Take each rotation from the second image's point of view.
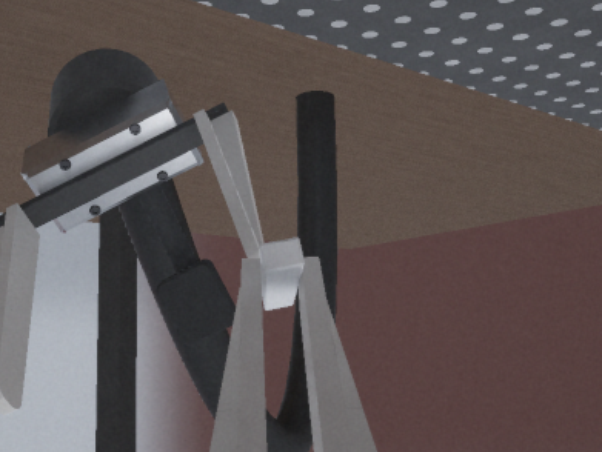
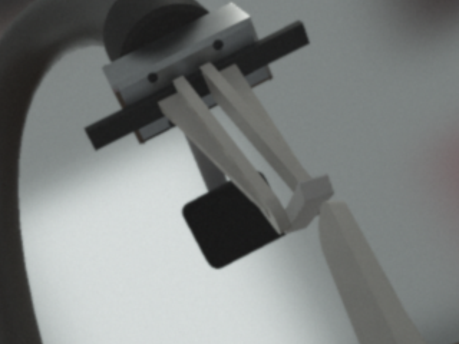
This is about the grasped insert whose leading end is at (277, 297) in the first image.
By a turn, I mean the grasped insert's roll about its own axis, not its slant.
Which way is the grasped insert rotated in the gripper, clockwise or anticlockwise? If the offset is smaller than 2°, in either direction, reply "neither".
Clockwise
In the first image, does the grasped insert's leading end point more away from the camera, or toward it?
Away
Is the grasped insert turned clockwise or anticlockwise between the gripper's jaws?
Clockwise
